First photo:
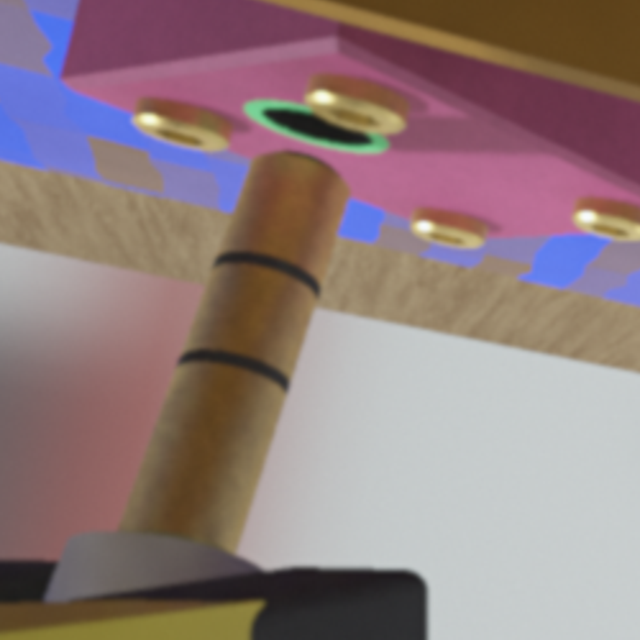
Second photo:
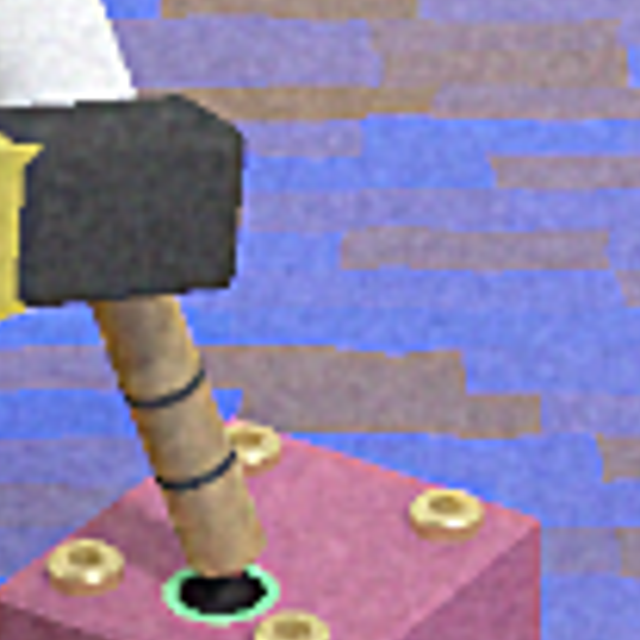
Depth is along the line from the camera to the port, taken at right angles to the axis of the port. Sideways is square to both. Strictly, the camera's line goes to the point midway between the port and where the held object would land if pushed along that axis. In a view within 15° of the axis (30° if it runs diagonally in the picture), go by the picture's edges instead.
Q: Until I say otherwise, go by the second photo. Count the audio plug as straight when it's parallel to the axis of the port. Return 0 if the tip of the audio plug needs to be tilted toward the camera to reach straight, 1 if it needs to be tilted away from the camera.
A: 0
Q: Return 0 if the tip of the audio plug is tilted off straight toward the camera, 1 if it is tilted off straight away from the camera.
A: 1
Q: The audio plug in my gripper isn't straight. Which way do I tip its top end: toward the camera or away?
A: Away from the camera.
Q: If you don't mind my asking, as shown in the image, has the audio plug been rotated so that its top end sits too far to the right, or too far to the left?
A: Its top end sits 16° too far to the left.
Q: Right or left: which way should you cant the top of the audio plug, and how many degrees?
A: Right, 16 degrees
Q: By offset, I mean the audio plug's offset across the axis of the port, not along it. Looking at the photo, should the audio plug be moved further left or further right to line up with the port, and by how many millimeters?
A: Further left, 0.8 mm
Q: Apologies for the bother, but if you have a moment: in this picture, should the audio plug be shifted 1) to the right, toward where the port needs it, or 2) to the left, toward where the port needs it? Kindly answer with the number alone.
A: 2
